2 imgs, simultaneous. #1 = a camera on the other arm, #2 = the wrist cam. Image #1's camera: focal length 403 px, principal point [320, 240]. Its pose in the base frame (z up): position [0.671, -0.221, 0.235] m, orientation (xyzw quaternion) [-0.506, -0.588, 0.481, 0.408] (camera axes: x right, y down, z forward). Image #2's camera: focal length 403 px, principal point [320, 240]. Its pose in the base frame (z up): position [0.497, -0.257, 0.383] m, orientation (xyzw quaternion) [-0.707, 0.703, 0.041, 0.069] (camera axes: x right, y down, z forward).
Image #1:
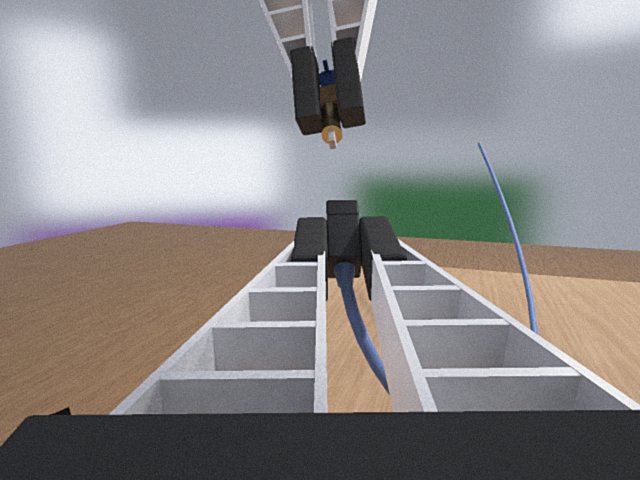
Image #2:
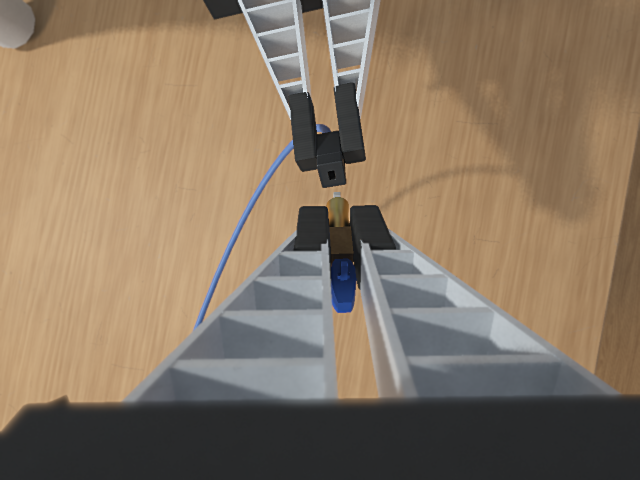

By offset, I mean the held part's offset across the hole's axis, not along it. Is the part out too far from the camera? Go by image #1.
No
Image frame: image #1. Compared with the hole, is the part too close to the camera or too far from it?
Too close
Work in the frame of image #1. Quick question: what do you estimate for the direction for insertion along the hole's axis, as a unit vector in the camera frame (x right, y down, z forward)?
[0.00, 0.79, -0.61]
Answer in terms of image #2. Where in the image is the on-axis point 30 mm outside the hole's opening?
[334, 225]
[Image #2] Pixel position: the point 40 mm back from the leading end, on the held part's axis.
[343, 285]
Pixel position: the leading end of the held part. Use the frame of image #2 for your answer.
[336, 196]
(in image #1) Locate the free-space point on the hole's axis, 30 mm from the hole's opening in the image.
[338, 155]
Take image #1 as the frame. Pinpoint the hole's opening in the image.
[341, 211]
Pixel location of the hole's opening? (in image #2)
[331, 175]
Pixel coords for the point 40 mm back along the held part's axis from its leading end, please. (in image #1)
[329, 85]
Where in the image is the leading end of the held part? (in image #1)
[332, 144]
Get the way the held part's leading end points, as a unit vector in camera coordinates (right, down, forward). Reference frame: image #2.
[-0.02, -0.73, 0.69]
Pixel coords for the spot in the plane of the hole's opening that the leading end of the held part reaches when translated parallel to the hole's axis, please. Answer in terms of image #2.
[334, 156]
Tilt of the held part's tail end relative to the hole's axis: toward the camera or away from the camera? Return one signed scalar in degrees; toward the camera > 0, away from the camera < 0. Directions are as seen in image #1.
0.0
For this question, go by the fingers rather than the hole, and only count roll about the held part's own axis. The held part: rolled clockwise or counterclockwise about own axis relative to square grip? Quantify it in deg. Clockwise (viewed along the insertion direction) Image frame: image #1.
Hard to tell from this view: somewhere between 12.0 degrees clockwise and 17.0 degrees counterclockwise. I'd look again from closer, or from another side.
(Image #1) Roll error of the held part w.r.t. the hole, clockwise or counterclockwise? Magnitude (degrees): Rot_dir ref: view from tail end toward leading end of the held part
Hard to tell from this view: somewhere between 17.0 degrees clockwise and 12.0 degrees counterclockwise. A closer look or another angle would help.
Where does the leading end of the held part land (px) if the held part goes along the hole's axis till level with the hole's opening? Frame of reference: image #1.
[334, 192]
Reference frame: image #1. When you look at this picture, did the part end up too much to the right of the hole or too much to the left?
left
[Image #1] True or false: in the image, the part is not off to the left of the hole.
False
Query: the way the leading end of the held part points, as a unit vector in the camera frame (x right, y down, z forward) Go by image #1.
[0.01, 0.79, -0.61]
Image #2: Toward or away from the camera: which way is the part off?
Toward the camera
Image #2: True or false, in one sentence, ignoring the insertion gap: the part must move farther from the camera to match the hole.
True, it must move farther from the camera.
